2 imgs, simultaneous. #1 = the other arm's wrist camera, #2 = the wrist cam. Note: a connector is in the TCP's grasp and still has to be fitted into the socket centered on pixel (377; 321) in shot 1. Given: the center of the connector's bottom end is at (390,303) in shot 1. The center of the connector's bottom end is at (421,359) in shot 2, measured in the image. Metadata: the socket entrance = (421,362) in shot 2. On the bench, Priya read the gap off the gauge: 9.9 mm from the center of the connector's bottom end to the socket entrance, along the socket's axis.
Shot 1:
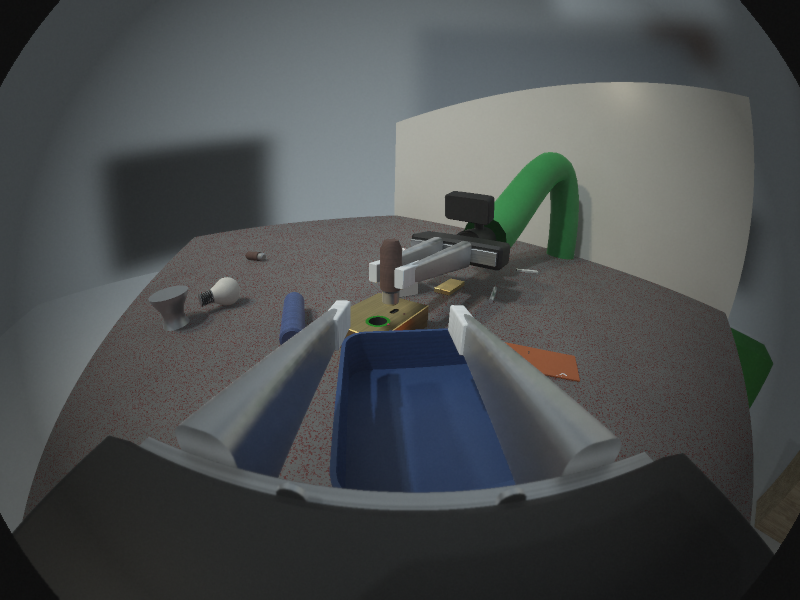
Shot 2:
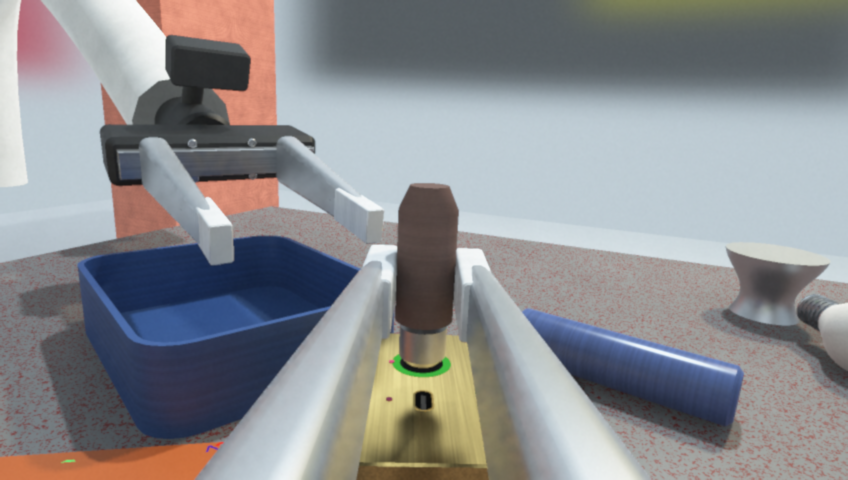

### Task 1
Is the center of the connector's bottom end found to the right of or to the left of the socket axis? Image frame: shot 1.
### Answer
right
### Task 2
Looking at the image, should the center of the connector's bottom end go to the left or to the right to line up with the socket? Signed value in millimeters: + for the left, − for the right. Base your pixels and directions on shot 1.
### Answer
10.8
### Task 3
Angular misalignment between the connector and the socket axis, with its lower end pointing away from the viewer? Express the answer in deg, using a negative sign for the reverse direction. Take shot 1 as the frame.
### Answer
0.0
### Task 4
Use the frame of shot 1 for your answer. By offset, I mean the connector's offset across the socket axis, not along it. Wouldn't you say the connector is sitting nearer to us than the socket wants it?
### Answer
No
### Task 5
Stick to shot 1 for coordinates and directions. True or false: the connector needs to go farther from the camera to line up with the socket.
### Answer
False
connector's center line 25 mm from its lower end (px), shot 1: (390,275)
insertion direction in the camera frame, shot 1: [-0.02, 0.93, 0.38]
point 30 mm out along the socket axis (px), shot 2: (425,281)
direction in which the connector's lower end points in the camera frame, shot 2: [-0.04, 0.97, 0.24]
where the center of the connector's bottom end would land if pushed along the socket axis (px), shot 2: (420,388)
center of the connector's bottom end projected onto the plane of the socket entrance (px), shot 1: (390,314)
